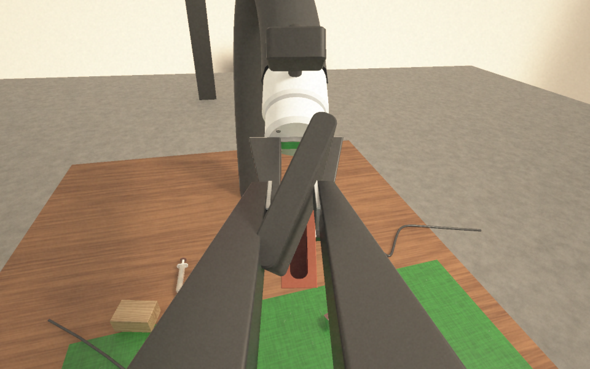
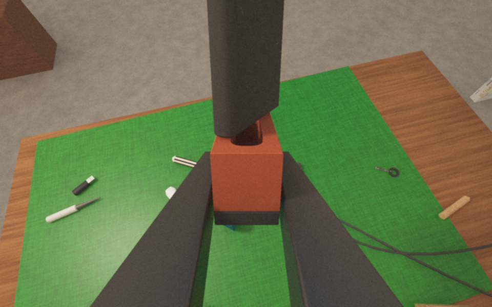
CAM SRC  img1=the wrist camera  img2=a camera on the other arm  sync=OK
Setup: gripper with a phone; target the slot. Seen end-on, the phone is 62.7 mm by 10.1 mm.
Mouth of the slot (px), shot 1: (298, 233)
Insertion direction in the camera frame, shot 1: [-0.01, 0.31, 0.95]
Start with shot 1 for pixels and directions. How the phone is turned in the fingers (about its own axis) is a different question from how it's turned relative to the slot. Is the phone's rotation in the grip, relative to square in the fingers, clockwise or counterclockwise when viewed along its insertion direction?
Clockwise
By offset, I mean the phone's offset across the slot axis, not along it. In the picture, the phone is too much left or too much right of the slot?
Too much left
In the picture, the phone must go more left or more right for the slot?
More right
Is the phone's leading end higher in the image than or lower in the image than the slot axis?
Lower
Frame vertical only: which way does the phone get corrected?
Toward the top
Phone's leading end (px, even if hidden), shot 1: (294, 236)
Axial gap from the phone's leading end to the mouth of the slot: 0.1 cm
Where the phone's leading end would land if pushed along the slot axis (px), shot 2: (252, 119)
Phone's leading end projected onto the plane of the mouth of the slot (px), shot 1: (294, 236)
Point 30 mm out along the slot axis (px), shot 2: (246, 57)
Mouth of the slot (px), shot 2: (246, 120)
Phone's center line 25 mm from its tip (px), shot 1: (294, 230)
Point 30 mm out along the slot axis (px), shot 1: (298, 227)
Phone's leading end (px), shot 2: (252, 117)
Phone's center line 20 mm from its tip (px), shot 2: (252, 77)
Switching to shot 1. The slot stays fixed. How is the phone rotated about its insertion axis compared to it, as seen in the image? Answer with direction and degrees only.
clockwise 24 degrees
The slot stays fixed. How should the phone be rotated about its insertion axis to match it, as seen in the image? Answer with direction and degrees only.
counterclockwise 24 degrees
